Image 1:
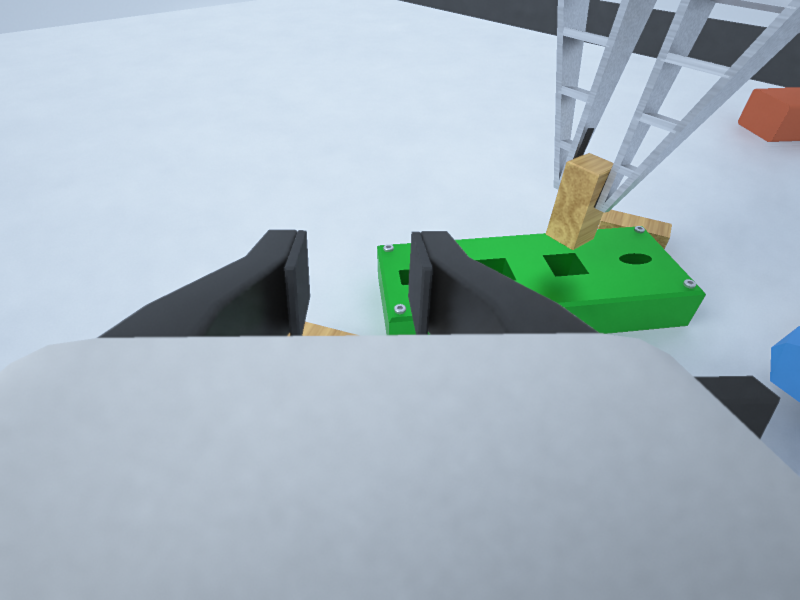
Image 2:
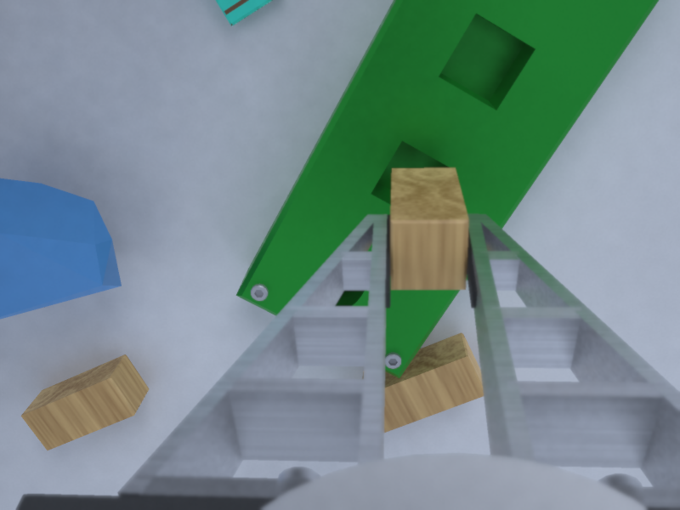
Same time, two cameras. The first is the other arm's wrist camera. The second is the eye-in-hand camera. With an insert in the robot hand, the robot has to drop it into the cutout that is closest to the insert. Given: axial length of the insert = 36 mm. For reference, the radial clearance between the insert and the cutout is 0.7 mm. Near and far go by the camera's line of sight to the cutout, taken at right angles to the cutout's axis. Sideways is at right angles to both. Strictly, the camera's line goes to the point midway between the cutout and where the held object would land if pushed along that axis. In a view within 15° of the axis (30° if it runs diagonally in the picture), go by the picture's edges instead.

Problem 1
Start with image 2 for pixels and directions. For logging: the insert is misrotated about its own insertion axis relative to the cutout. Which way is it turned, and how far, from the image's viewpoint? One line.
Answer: counterclockwise 30 degrees
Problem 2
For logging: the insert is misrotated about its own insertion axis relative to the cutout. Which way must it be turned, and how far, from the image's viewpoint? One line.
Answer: clockwise 30 degrees
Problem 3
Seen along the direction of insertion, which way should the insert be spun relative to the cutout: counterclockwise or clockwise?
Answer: It should be spun clockwise.
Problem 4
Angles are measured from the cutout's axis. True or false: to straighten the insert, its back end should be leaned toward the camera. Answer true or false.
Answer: true
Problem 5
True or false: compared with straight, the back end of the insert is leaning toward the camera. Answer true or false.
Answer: false
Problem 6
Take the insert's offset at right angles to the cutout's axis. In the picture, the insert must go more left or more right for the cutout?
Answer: More left
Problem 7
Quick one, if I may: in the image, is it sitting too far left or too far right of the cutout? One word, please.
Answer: right
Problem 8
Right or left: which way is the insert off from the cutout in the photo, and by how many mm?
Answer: Right, 2 mm
